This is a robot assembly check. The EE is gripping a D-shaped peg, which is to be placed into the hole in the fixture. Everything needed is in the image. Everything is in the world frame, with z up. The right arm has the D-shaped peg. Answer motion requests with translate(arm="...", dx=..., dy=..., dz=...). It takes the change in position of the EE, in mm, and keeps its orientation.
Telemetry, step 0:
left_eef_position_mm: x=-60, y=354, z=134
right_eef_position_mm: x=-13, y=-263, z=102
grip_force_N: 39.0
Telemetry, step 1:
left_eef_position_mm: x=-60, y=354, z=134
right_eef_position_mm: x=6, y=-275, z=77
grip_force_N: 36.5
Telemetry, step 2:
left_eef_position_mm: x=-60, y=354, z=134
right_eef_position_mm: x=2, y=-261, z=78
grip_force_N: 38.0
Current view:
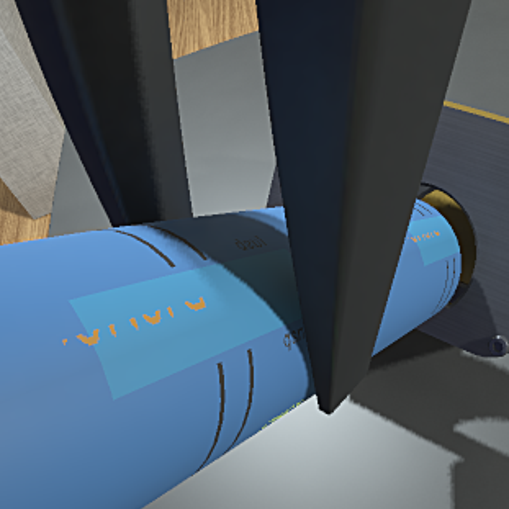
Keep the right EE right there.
translate(arm="right", dx=0, dy=0, dz=0)
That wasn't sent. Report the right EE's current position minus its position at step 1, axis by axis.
x=-4, y=14, z=1
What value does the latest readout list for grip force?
38.0 N
